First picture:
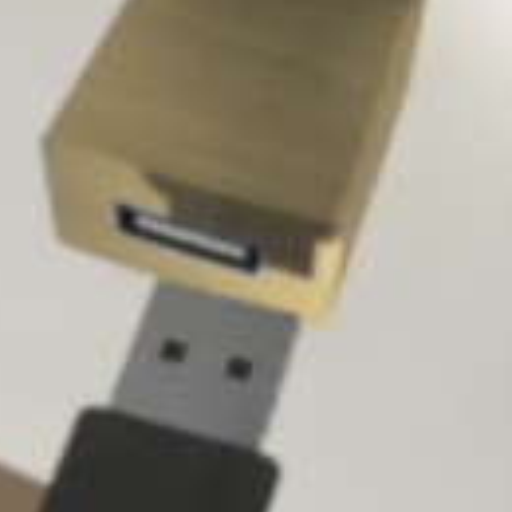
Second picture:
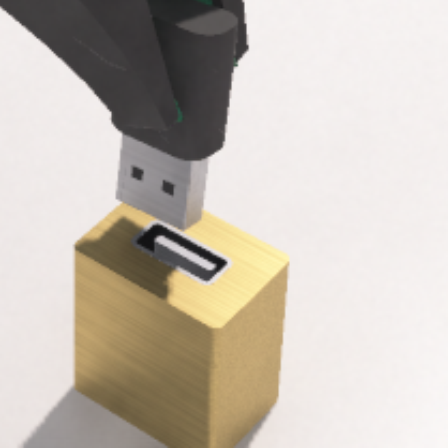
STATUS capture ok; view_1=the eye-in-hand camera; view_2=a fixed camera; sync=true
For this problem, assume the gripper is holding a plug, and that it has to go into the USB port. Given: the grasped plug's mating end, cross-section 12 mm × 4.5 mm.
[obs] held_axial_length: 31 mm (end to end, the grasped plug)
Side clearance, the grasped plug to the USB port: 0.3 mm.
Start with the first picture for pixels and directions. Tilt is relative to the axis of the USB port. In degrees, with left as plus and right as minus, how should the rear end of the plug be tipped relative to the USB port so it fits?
+5°

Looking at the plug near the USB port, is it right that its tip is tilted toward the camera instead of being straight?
Yes

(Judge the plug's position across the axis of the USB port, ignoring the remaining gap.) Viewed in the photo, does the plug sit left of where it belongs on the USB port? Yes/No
No

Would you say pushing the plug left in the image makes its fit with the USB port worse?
No
